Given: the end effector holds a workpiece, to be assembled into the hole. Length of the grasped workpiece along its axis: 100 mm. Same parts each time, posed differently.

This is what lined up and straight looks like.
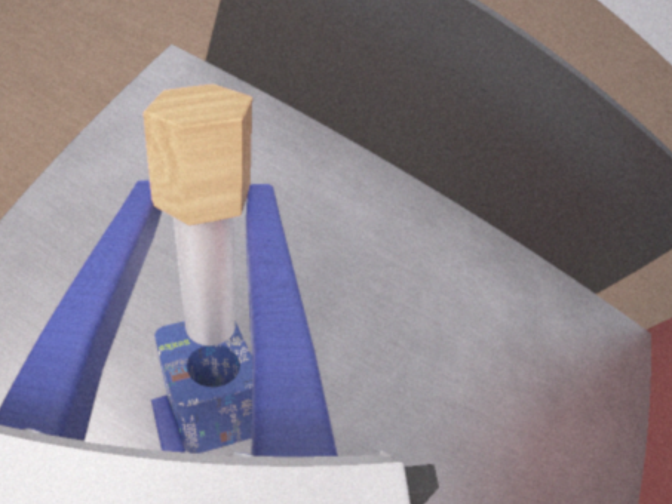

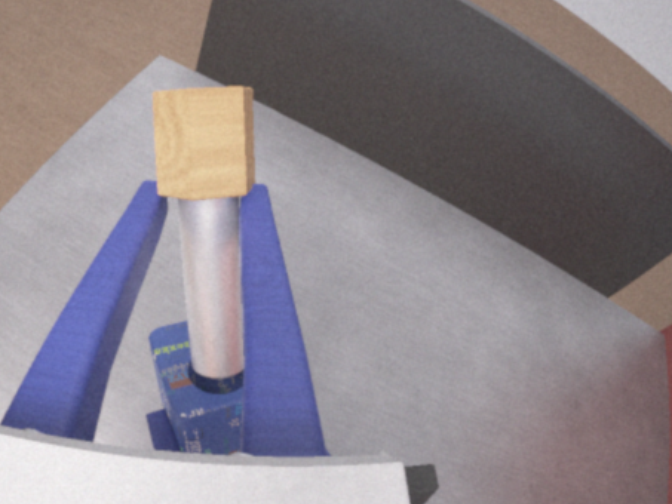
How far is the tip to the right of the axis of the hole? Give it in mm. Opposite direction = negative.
0.2
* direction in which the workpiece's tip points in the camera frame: [0.03, 0.98, 0.20]

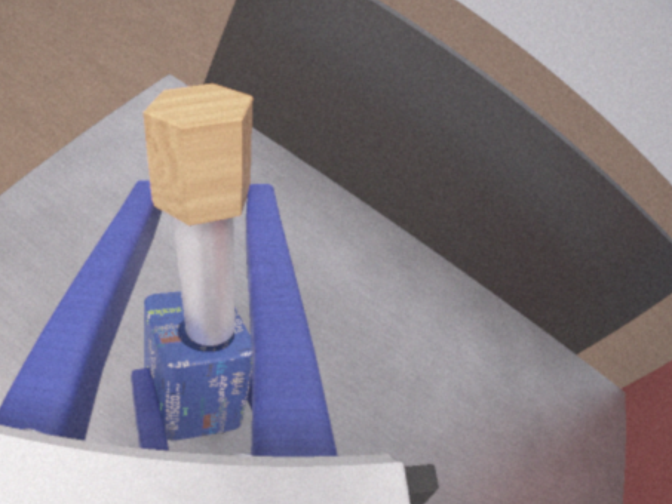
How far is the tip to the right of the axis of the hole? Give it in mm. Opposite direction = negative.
1.8
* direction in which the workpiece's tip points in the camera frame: [-0.03, 0.83, 0.56]

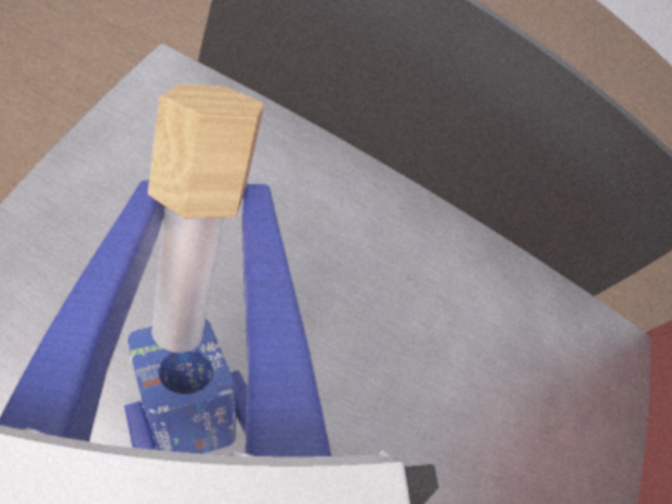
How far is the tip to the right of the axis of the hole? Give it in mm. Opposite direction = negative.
-1.7
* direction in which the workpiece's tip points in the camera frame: [-0.21, 0.86, 0.46]

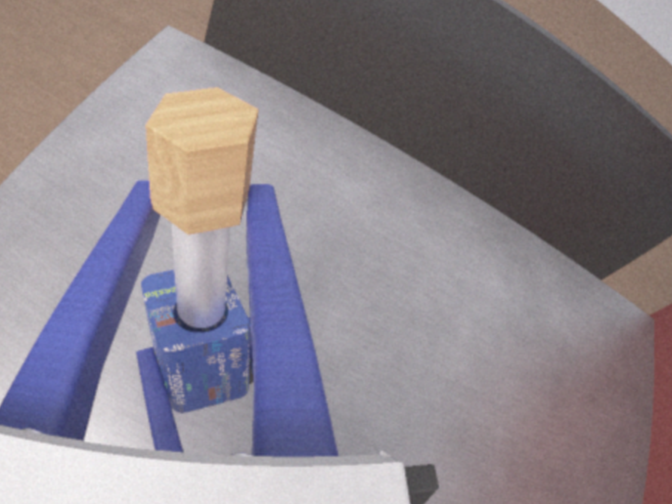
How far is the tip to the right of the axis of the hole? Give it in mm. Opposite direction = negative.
0.3
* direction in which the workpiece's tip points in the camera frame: [-0.10, 0.72, 0.69]

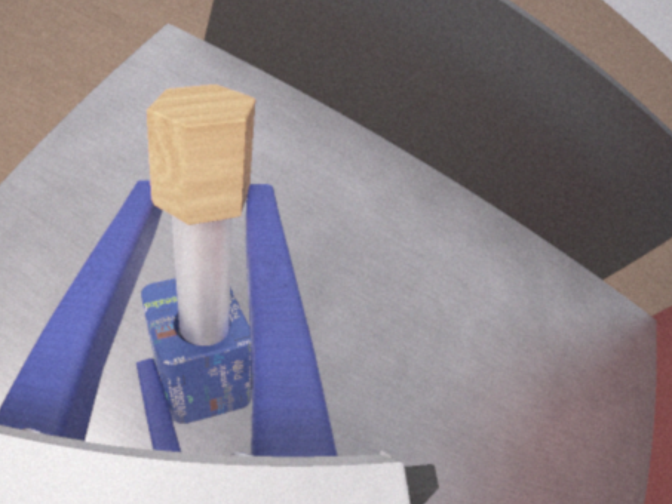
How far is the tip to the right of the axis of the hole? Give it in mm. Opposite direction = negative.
0.9
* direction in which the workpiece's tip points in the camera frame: [-0.07, 0.83, 0.55]

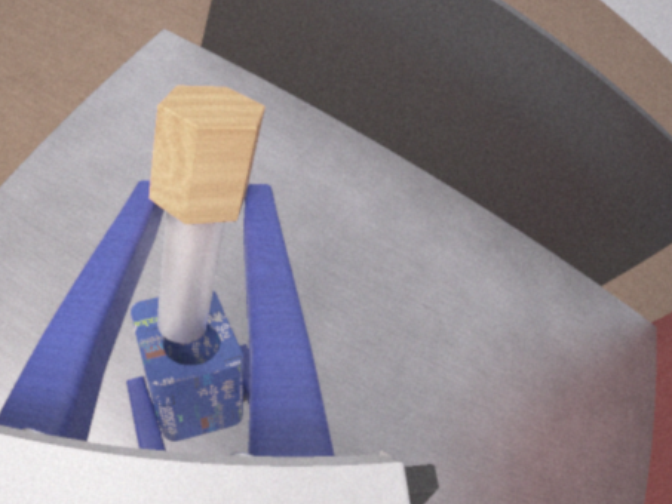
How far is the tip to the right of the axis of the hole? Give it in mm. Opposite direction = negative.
-3.4
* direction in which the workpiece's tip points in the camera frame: [-0.19, 0.81, 0.55]

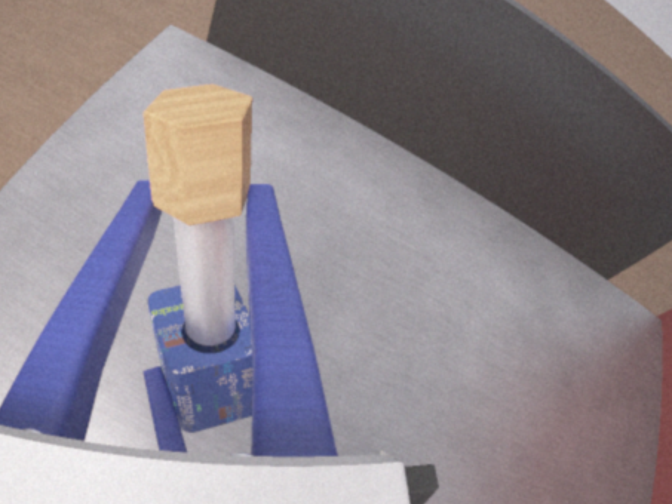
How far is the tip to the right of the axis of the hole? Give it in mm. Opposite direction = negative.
0.0
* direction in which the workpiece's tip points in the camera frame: [-0.03, 0.83, 0.56]
